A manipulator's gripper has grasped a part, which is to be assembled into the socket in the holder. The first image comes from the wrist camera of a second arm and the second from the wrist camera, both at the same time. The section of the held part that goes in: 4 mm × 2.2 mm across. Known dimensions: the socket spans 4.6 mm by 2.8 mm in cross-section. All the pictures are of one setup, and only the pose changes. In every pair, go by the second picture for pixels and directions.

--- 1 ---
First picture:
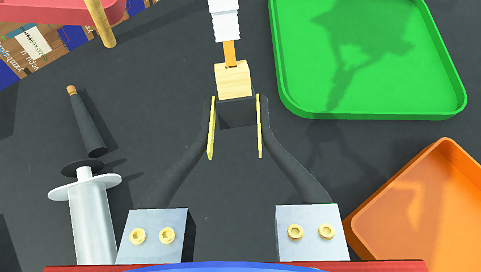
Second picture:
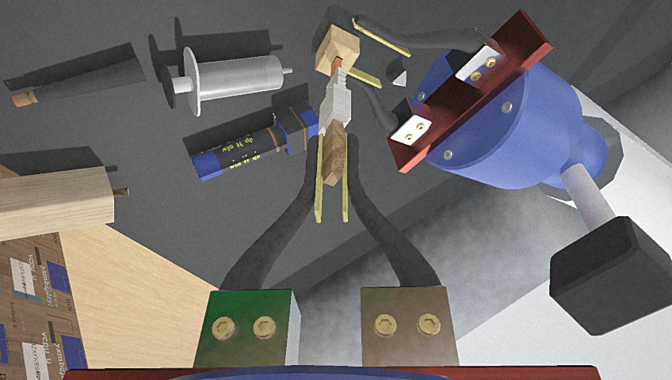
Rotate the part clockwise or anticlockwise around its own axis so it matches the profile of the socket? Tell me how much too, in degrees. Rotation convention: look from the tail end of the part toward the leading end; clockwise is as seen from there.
0.0°
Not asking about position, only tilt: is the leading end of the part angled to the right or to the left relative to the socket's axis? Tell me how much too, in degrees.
right, 0.1°

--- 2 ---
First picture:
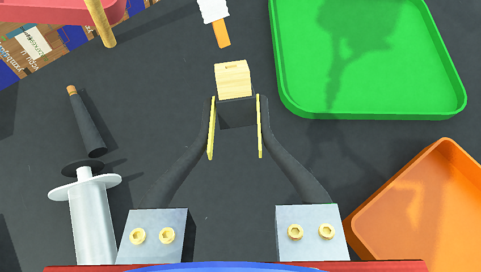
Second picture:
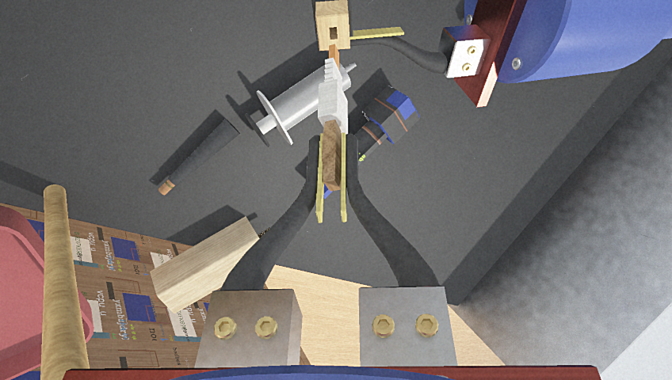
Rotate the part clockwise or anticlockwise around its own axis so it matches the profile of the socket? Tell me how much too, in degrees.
clockwise, 15.4°
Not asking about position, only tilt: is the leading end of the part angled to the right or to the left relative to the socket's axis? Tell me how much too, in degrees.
right, 1.5°

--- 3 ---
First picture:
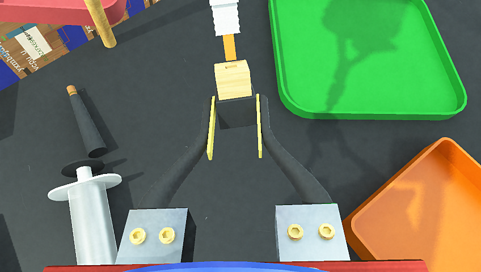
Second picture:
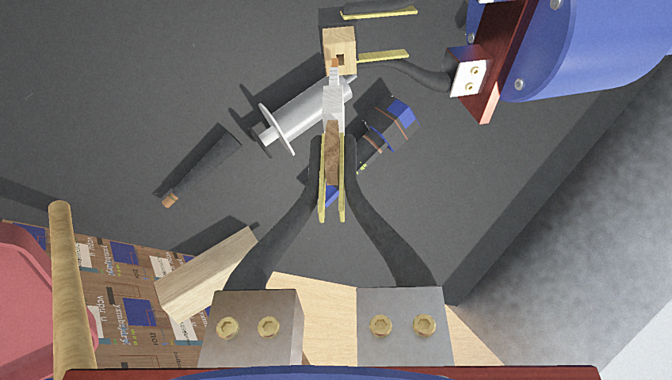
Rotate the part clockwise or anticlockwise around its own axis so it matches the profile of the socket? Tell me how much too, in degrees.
0.0°
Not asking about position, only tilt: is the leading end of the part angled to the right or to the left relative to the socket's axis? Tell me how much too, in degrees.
right, 2.7°

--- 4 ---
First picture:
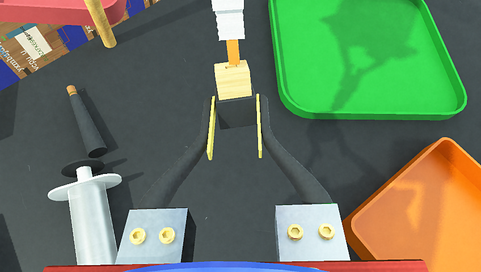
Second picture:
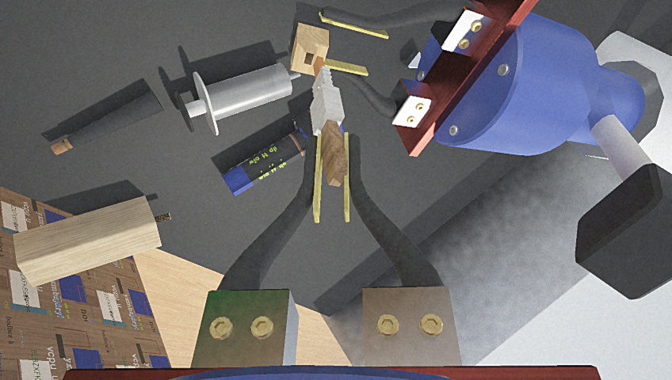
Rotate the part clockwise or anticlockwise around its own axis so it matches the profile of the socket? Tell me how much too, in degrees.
anticlockwise, 8.1°
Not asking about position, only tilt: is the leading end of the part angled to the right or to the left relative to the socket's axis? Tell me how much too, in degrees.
left, 6.5°

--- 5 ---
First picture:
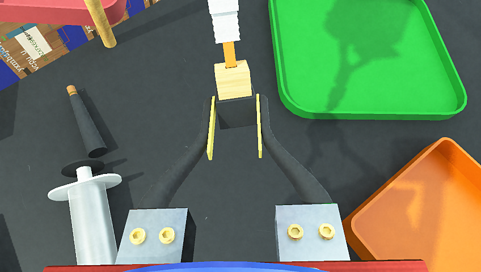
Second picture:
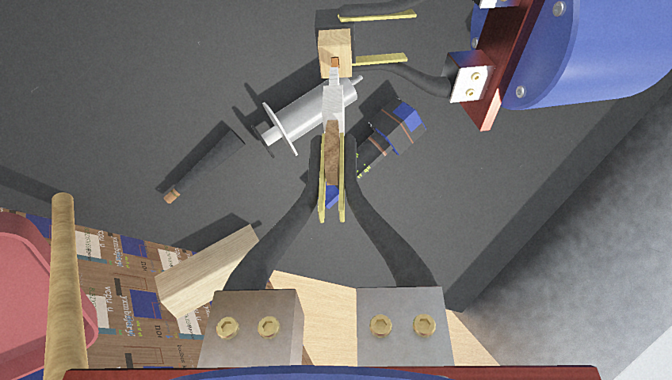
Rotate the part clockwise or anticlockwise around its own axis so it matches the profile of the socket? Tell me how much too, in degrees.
0.0°
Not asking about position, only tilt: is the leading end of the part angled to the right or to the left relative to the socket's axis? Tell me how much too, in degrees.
0.0°
